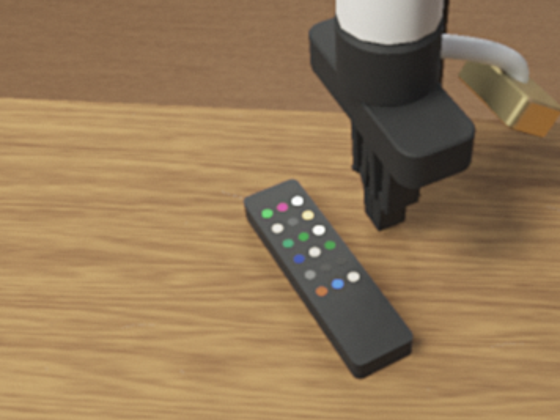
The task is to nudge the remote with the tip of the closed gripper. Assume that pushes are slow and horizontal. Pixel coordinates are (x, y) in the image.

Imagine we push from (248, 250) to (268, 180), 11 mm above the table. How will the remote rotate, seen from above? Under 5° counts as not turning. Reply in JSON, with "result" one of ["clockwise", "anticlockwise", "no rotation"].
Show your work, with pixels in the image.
In the image, it goes mostly up.
The center of mass is at (323, 272).
The push's line passes left of the center of mass.
Pushing up, left of the center of mass, turns it clockwise.
Answer: {"result": "clockwise"}
